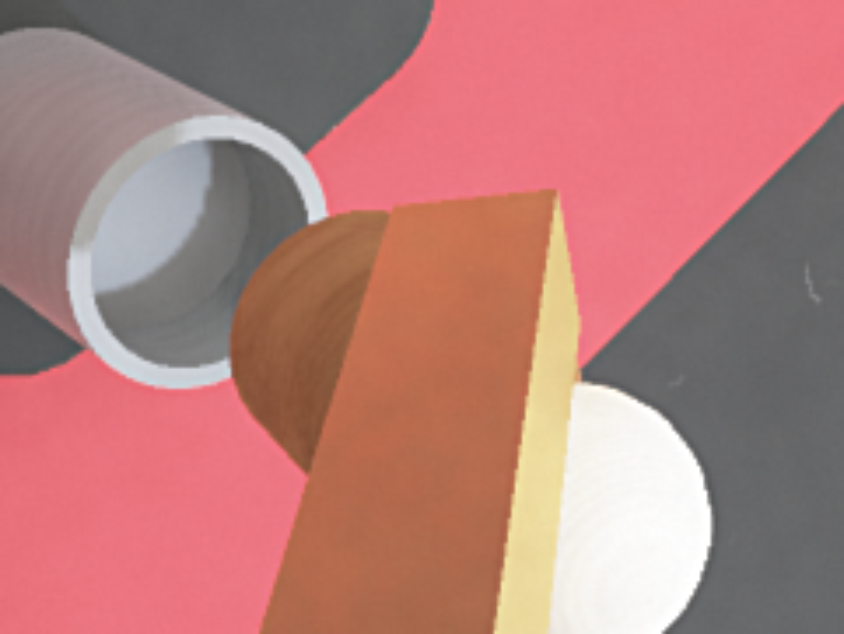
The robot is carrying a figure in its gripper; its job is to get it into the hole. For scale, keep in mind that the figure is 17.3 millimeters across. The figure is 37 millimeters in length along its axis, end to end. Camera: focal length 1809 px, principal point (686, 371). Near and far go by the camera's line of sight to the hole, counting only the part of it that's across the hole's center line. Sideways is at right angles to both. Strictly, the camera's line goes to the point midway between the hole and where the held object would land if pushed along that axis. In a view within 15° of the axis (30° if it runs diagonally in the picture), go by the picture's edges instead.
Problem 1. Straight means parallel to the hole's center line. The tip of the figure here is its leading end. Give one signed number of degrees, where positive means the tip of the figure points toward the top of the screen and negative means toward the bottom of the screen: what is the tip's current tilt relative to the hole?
6
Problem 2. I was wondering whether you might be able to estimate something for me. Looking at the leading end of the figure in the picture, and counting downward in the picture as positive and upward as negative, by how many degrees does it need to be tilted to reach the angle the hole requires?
+6°
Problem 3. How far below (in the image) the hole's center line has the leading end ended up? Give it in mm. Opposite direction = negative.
-0.9
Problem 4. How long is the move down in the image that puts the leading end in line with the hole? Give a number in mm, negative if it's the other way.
0.9
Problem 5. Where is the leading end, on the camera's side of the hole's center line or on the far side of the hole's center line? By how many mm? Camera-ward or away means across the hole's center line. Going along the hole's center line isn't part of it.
1.6 mm to the camera's side
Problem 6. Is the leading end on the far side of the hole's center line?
No
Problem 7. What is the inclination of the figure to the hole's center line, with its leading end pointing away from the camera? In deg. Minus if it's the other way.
7
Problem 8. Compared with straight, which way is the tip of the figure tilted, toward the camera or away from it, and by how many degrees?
Away from the camera, 7°
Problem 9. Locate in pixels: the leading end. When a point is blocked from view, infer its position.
(350, 330)
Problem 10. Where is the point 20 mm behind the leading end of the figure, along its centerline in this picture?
(489, 453)
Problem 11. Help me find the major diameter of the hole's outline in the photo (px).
242
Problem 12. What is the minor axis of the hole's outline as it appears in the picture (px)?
204
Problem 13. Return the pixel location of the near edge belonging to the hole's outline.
(112, 198)
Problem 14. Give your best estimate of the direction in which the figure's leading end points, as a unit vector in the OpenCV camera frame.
[-0.55, -0.38, 0.75]
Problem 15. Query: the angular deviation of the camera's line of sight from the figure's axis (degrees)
33
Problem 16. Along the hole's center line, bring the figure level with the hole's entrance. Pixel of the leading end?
(195, 235)
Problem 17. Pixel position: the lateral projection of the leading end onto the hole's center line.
(359, 351)
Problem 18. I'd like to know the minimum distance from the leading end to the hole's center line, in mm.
1.8
